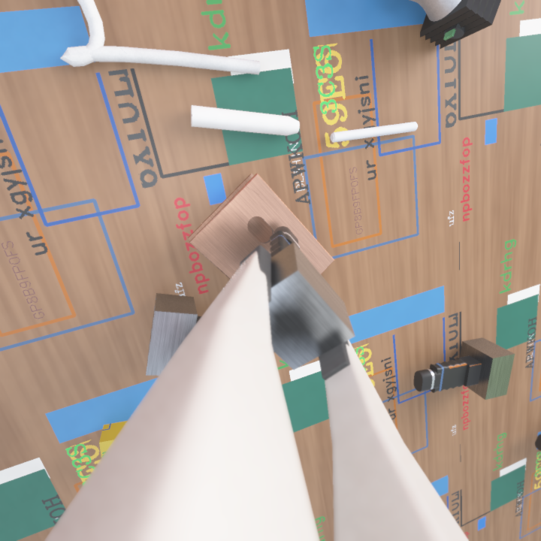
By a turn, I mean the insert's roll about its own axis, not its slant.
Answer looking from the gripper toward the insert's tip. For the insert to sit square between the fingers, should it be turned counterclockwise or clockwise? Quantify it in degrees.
counterclockwise, 6.3 degrees
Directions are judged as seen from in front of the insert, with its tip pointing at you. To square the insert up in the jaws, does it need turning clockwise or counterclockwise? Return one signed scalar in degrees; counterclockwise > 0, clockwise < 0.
-6.3
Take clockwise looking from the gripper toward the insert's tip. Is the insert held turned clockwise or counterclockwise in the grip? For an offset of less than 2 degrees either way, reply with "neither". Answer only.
clockwise
